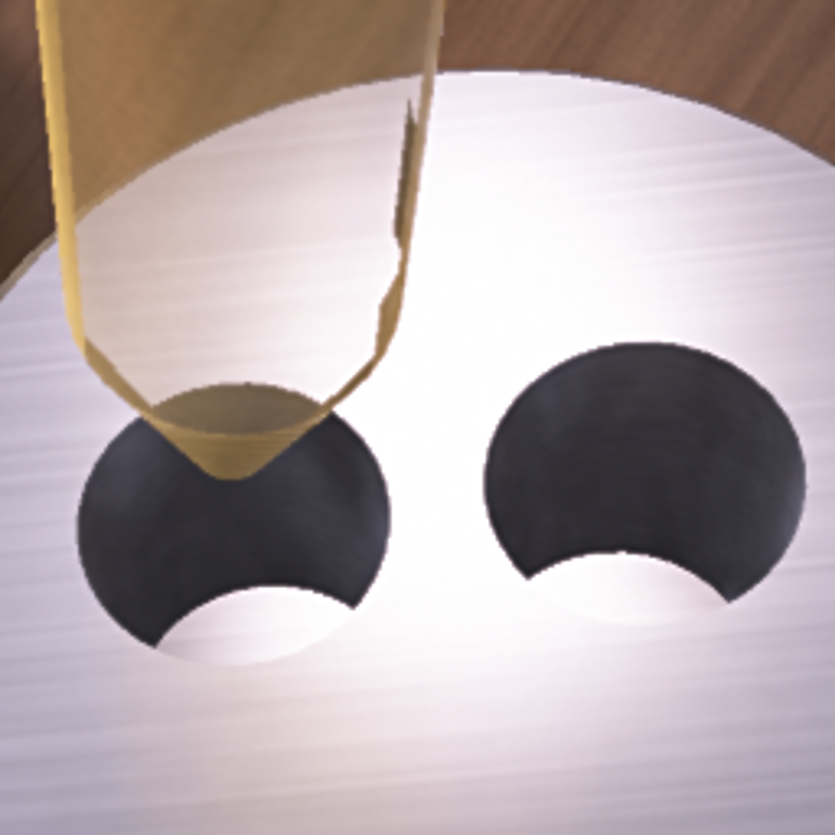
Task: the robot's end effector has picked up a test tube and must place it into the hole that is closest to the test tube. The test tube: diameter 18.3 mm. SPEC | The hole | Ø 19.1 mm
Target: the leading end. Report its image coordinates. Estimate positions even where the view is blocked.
(230, 446)
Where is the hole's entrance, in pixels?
(233, 521)
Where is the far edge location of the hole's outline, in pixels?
(209, 385)
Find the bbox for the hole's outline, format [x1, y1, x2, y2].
[77, 382, 392, 665]
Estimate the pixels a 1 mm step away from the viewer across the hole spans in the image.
14.8
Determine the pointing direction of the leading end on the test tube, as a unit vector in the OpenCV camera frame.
[-0.01, 0.32, 0.95]
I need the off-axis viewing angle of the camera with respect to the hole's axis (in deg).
29.4°
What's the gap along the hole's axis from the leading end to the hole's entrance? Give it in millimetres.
2 mm
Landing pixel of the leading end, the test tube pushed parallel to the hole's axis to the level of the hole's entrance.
(233, 464)
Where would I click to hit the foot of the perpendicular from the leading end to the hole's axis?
(230, 503)
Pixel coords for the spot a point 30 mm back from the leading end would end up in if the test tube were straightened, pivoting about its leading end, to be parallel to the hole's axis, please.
(174, 122)
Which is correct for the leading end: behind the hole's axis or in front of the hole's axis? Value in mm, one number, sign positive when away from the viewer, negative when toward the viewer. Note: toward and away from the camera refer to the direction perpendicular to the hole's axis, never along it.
4
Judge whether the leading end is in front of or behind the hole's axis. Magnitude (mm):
Behind, 4 mm
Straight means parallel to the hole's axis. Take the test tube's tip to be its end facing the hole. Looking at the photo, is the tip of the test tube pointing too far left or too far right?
It's pointing too far left.
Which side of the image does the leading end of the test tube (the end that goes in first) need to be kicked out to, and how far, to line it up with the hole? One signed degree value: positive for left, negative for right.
-5.8°
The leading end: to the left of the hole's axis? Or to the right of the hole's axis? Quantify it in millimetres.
Right, 1 mm
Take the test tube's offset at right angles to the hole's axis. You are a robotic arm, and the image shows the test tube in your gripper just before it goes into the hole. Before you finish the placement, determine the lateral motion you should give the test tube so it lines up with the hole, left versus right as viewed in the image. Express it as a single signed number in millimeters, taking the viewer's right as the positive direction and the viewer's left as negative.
-1 mm
